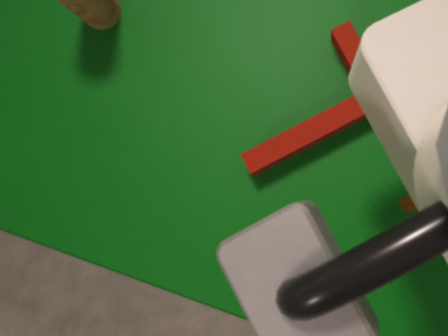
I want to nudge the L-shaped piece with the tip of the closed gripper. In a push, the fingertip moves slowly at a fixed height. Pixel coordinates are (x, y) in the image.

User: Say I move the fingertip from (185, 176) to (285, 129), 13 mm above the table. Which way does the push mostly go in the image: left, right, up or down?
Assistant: right

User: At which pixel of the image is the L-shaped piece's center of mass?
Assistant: (329, 107)

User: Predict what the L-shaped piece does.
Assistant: It slides along with almost no turn.
